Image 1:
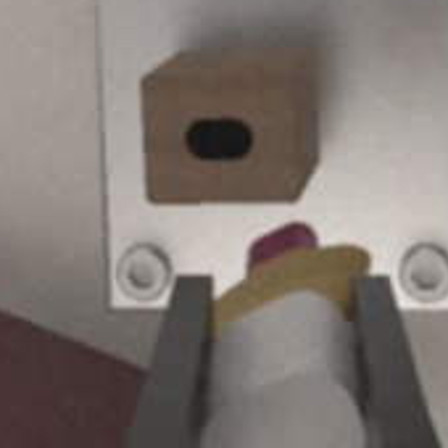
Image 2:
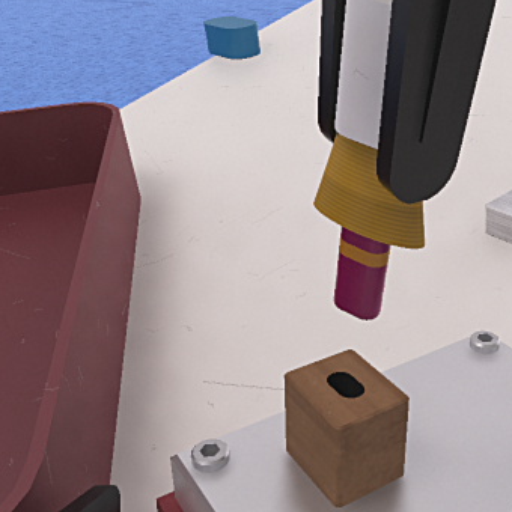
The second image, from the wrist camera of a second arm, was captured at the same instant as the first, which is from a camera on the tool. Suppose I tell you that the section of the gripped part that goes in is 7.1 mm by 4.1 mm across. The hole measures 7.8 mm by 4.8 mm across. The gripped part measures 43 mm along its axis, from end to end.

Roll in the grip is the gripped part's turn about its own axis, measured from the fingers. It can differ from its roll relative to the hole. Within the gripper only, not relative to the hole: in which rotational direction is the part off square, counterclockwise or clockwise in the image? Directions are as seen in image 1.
Counterclockwise
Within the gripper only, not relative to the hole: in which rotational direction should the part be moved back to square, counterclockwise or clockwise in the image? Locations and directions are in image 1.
Clockwise
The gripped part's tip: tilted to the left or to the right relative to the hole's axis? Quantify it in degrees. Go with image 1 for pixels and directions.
8.9° left
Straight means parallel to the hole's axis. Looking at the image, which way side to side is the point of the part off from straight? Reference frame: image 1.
Left
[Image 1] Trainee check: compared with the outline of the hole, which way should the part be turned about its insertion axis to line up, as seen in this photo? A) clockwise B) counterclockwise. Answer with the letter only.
A
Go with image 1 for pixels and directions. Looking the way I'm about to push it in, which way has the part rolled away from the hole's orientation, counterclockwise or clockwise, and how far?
Counterclockwise, 23.3°.
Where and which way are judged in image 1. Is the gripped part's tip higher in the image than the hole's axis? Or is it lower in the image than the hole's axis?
Lower
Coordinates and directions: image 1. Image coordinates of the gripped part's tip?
(282, 248)
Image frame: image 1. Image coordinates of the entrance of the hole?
(219, 139)
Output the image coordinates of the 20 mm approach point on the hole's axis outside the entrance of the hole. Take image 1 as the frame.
(178, 184)
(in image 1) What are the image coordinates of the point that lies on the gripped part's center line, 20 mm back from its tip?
(282, 321)
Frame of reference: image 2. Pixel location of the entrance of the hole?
(345, 384)
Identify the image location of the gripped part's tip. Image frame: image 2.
(356, 307)
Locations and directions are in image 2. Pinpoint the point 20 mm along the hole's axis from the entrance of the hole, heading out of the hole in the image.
(347, 281)
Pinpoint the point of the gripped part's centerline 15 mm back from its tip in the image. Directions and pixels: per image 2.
(368, 216)
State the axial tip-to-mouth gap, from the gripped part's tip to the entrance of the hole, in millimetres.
22
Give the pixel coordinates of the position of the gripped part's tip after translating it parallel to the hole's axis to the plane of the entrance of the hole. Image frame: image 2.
(353, 430)
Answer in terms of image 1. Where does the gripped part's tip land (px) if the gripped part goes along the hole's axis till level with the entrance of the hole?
(313, 188)
